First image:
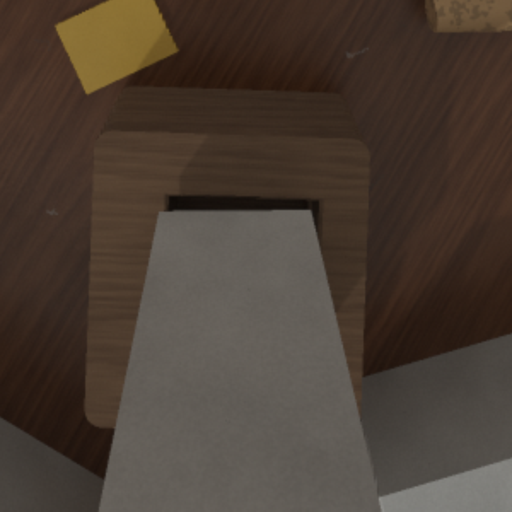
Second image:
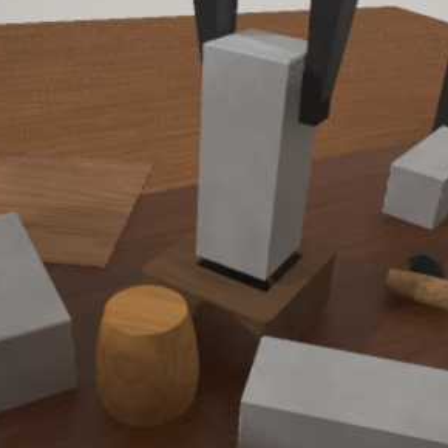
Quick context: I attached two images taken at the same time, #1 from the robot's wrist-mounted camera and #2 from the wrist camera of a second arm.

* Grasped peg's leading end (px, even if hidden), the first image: (235, 284)
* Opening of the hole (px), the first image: (241, 275)
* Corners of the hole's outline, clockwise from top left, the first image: (168, 197), (319, 202), (314, 353), (162, 348)
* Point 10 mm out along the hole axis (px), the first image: (241, 300)
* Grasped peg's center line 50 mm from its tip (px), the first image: (237, 452)
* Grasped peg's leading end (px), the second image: (249, 251)
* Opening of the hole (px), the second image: (251, 259)
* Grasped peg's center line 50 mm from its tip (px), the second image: (257, 162)
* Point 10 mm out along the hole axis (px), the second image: (252, 242)
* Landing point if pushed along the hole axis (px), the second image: (248, 258)
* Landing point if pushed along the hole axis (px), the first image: (235, 275)
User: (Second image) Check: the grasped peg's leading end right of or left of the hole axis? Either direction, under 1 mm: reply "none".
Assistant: Left
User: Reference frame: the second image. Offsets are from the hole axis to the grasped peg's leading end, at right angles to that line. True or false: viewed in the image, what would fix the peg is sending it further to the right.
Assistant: True
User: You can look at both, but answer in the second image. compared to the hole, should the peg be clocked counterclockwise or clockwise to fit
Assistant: clockwise
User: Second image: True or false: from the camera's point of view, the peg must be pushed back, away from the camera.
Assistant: False
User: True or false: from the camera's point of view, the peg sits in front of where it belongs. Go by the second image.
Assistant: False
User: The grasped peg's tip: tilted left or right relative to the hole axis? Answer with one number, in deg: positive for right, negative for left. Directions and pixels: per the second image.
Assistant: -1
